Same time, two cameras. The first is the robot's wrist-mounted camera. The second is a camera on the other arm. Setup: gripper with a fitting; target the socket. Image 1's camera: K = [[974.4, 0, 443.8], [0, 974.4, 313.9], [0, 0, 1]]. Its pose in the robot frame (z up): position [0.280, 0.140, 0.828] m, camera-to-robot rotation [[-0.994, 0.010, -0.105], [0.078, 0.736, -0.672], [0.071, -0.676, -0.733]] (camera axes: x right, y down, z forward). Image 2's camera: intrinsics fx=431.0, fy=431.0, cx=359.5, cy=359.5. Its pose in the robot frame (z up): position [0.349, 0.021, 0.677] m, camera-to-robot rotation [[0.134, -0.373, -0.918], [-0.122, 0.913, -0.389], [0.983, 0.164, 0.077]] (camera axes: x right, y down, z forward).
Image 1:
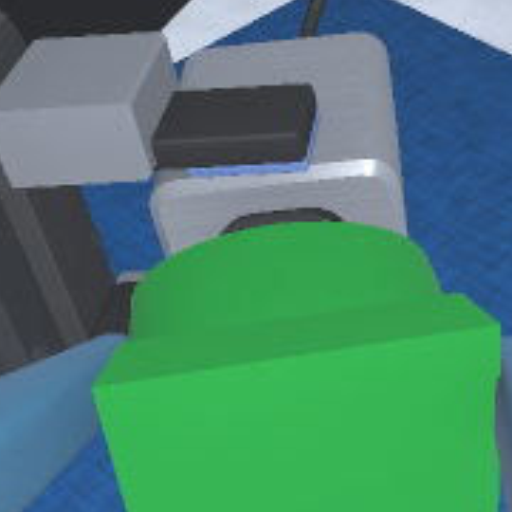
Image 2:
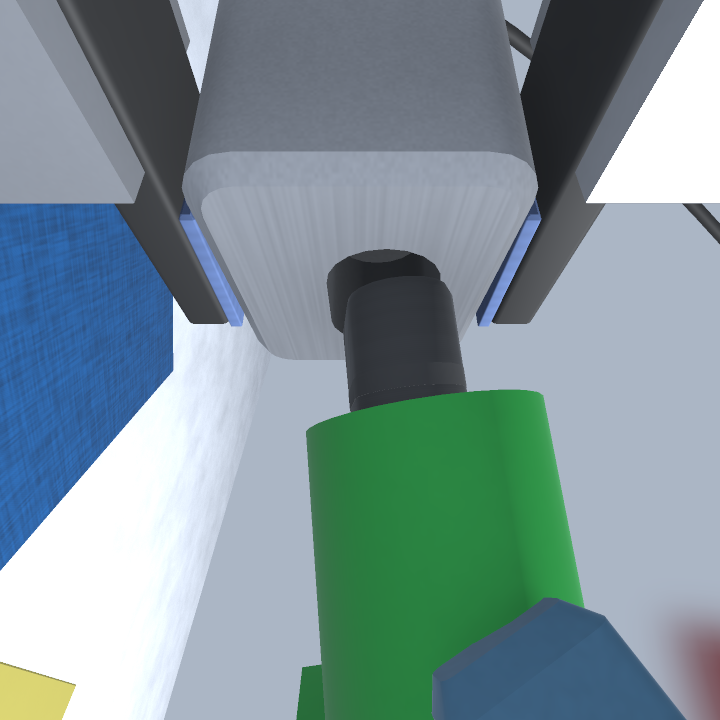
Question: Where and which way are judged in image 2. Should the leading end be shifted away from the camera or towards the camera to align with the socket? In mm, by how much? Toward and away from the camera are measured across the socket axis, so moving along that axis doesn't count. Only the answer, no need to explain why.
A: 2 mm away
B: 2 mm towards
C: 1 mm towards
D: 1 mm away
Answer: A
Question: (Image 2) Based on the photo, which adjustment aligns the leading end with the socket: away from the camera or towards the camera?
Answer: away
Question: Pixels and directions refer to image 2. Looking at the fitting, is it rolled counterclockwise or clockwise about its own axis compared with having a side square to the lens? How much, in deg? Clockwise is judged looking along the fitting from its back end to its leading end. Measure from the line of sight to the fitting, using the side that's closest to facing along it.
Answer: 11° clockwise
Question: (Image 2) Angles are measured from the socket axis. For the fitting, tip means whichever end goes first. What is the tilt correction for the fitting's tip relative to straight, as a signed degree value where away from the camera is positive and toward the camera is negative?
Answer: +9°
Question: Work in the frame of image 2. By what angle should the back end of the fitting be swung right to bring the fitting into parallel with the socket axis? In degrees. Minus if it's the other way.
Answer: -5
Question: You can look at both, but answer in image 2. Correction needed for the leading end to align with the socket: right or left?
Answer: left
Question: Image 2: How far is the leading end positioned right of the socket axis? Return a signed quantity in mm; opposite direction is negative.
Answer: +1
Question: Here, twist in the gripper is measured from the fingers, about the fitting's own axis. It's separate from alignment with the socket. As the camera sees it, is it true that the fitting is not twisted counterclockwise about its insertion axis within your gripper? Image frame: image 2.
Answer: No
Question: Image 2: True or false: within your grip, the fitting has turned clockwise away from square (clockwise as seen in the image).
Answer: False
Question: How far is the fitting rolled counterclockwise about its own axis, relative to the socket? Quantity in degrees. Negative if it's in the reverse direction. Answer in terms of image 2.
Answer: -4
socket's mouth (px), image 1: (286, 241)
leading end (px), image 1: (276, 243)
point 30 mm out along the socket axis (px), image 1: (280, 335)
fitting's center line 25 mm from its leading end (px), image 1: (288, 308)
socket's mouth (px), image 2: (381, 303)
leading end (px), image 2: (391, 310)
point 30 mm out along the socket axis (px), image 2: (385, 508)
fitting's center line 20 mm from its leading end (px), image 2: (407, 446)
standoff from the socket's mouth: 2 mm
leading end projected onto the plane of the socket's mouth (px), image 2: (391, 297)
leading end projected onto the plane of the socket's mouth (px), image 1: (276, 237)
